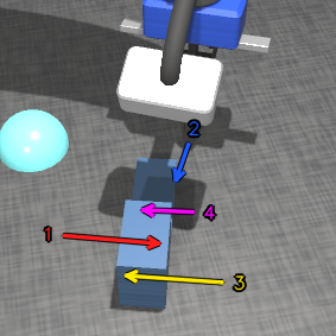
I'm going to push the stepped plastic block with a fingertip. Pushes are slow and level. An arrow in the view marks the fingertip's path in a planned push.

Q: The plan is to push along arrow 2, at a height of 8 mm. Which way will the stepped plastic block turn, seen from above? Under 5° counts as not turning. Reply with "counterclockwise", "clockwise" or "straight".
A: straight
